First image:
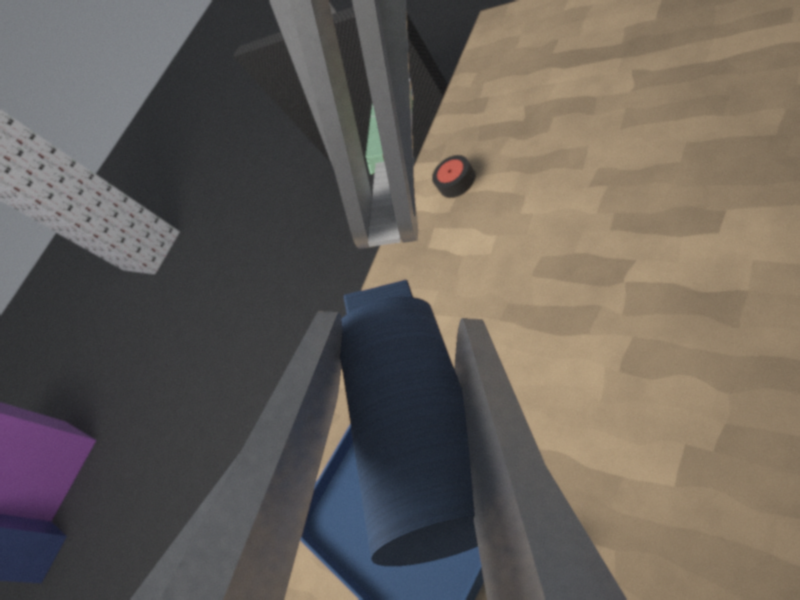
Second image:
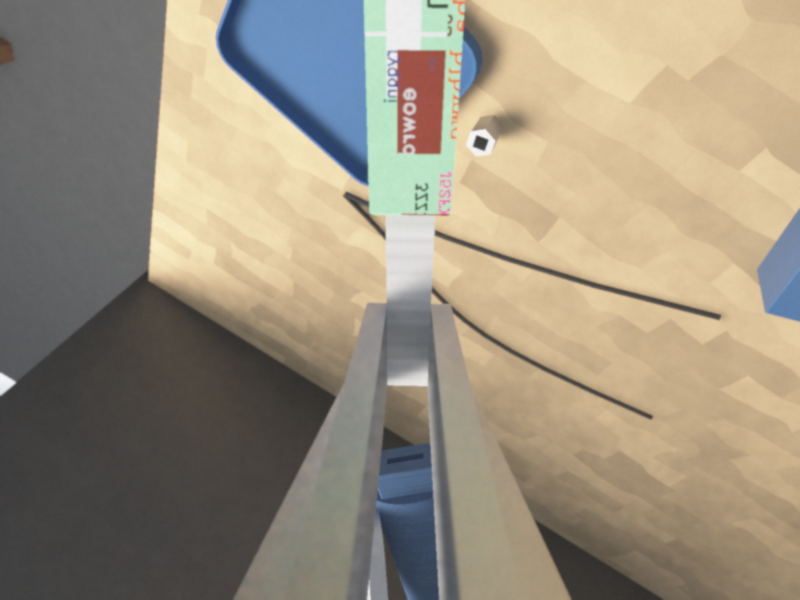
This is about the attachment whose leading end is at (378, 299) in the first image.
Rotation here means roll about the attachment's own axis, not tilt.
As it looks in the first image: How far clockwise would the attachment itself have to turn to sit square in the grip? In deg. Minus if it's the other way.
+11.1
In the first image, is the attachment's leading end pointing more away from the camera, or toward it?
Away
